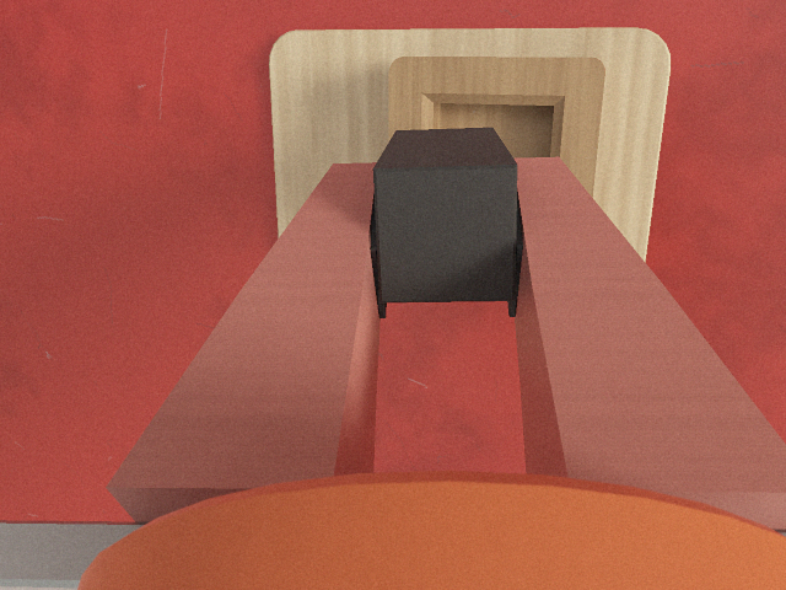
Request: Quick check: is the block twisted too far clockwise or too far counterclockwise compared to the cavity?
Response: counterclockwise

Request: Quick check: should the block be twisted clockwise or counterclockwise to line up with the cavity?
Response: clockwise

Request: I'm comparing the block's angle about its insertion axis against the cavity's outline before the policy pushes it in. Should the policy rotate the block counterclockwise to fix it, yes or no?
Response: No.

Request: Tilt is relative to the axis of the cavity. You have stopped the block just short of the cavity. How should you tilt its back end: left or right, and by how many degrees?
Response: Left, 13°

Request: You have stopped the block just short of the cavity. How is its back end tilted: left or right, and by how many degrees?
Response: Right, 13°

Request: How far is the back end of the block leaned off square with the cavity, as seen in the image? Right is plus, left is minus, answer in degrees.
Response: 13°

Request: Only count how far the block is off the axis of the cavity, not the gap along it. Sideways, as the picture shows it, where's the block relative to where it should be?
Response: Too far left
